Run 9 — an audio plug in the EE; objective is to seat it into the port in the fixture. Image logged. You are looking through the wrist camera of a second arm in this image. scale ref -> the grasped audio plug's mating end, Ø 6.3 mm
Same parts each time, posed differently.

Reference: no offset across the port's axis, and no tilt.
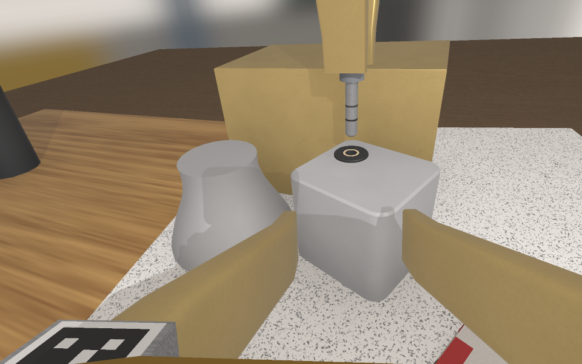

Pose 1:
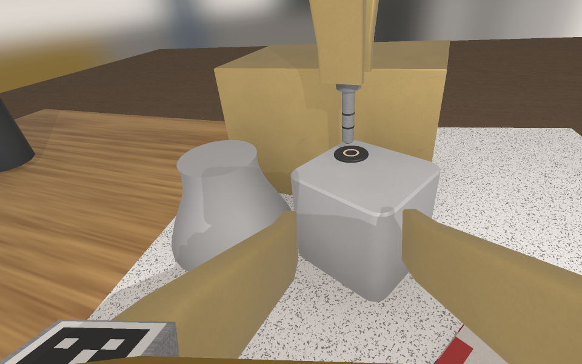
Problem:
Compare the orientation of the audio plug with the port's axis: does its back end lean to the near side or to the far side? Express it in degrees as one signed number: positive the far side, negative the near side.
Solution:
-5
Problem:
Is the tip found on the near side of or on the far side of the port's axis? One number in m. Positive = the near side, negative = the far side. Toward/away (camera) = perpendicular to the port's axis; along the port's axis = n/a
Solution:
0.0039
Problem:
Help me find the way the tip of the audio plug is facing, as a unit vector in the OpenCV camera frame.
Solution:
[0.09, 0.80, 0.60]
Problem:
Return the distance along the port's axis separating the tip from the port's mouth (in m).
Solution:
0.0086 m

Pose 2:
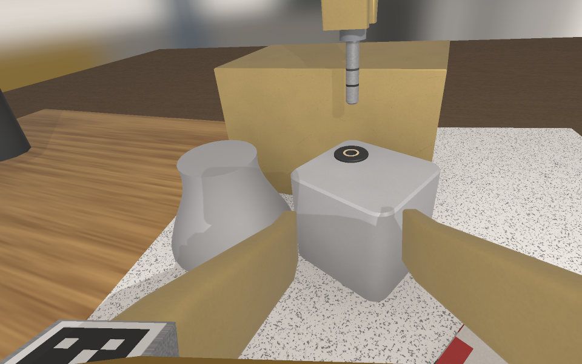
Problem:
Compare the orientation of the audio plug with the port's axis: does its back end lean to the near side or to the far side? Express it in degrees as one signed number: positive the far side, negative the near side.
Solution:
1
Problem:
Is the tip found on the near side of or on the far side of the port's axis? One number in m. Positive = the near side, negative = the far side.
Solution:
0.0019
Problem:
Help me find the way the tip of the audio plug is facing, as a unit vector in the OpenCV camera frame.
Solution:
[0.09, 0.86, 0.51]
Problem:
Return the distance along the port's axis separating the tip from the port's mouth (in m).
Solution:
0.0291 m

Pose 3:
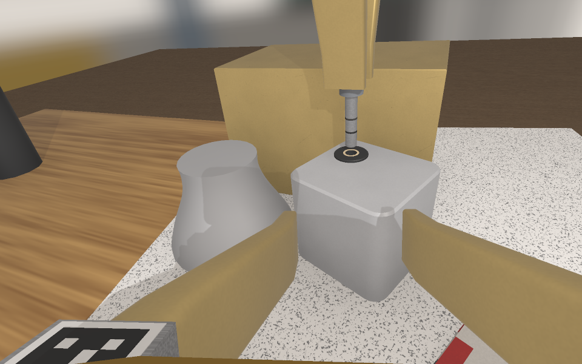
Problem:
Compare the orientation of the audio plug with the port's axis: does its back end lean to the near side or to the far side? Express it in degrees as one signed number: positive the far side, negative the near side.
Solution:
-2
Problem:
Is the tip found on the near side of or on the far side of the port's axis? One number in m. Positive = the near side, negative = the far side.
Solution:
-0.0001
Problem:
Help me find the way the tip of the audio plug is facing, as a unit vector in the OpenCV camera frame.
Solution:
[0.10, 0.83, 0.55]
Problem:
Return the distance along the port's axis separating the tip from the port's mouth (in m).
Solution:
0.0040 m

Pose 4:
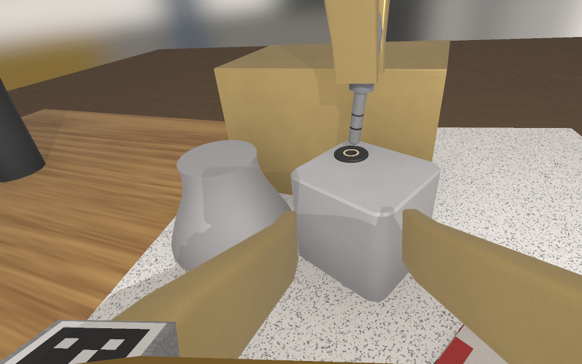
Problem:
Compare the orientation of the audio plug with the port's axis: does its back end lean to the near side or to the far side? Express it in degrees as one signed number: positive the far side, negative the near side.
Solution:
-2
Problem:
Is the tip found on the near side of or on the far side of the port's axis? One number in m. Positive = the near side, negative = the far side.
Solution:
0.0003
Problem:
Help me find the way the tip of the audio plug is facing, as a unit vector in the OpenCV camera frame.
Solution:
[-0.01, 0.82, 0.58]
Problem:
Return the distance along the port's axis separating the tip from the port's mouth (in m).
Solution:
0.0063 m

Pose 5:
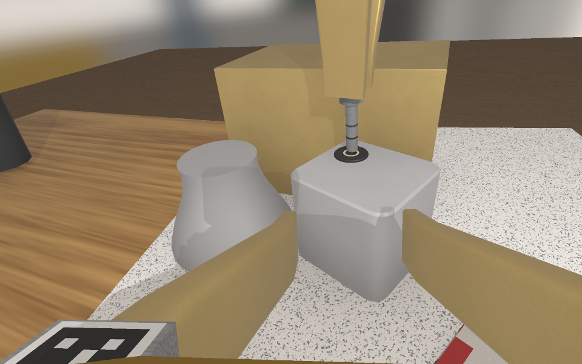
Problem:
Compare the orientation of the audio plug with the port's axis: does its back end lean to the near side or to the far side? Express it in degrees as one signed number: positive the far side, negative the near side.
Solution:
-6
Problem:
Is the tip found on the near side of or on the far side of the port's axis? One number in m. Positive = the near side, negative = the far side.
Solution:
-0.0022
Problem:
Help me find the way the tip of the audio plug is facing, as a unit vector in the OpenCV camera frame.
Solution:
[0.13, 0.78, 0.62]
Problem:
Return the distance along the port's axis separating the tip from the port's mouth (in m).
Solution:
0.0004 m

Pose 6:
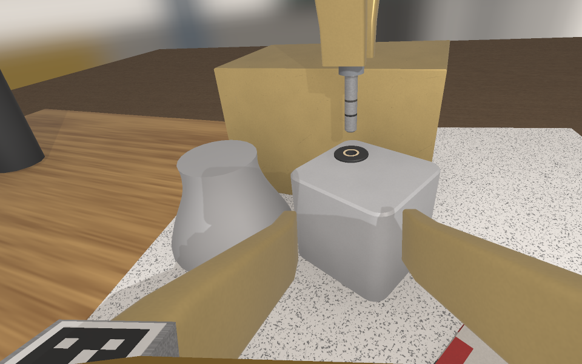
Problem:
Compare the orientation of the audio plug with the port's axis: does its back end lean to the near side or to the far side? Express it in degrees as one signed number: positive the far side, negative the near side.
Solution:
0
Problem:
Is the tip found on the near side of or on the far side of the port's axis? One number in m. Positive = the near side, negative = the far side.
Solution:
0.0031
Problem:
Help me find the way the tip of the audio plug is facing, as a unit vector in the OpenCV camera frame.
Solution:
[0.09, 0.84, 0.53]
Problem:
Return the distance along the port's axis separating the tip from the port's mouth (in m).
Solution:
0.0145 m

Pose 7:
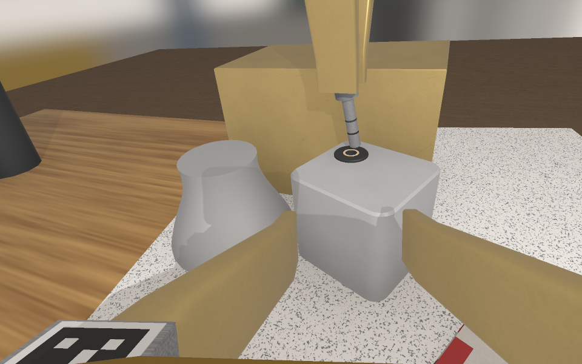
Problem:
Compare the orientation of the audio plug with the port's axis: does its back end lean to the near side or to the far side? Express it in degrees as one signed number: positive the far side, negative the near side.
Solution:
-3
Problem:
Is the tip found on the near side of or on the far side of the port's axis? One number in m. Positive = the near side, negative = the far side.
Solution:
-0.0046
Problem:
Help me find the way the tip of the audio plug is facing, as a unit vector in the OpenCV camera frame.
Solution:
[0.25, 0.81, 0.53]
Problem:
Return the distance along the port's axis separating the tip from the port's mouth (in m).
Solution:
0.0016 m
